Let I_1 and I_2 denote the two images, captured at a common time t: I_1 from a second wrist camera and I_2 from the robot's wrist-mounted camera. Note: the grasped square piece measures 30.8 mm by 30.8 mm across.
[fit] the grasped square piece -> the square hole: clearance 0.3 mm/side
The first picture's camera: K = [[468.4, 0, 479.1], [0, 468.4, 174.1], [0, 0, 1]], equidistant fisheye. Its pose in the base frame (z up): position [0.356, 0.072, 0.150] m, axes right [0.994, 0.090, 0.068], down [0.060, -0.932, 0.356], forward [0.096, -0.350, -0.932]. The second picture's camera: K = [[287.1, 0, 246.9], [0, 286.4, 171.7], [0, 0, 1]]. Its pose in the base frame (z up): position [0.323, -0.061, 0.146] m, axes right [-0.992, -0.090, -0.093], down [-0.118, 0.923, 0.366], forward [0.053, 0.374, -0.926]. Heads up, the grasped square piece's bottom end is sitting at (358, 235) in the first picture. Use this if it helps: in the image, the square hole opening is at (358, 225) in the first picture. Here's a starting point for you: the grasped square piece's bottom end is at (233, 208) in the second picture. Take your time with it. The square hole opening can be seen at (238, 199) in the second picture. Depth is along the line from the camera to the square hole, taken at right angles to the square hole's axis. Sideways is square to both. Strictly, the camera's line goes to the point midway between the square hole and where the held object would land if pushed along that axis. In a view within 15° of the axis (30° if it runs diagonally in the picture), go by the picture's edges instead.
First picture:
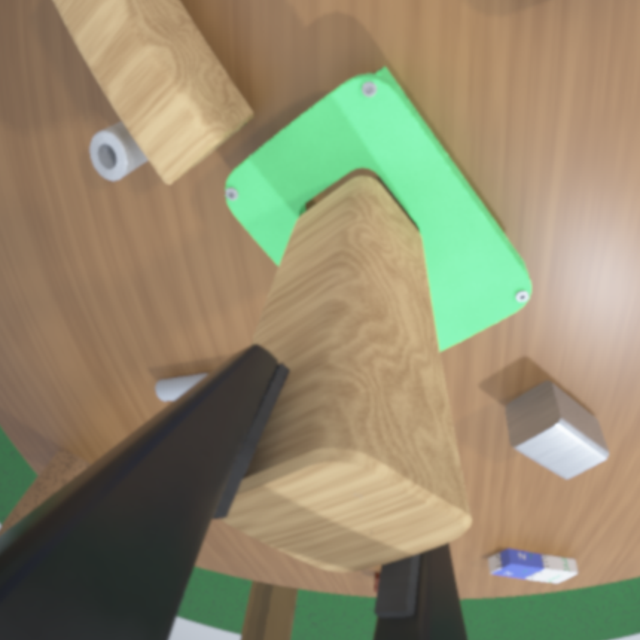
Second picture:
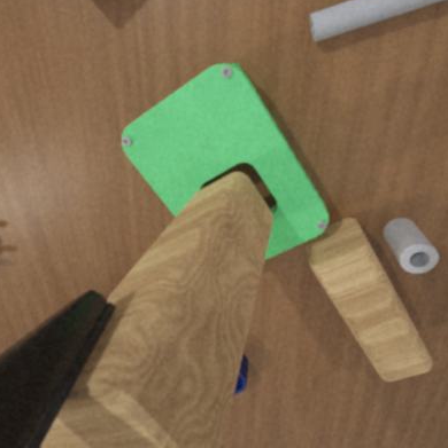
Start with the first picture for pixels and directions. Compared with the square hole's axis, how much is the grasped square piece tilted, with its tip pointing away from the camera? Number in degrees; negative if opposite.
3
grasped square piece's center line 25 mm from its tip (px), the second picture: (217, 239)
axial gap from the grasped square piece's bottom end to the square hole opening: 7.9 mm
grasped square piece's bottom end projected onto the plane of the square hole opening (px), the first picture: (362, 223)
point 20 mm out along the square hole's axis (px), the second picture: (232, 220)
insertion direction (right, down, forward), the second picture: [0.09, -0.37, 0.93]
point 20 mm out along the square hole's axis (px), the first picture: (347, 258)
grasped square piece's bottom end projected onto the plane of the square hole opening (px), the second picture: (235, 200)
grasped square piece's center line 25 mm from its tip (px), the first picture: (353, 281)
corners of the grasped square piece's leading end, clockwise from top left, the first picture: (291, 226), (366, 171), (425, 243), (352, 291)
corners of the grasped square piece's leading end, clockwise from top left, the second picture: (192, 196), (242, 169), (275, 220), (225, 242)
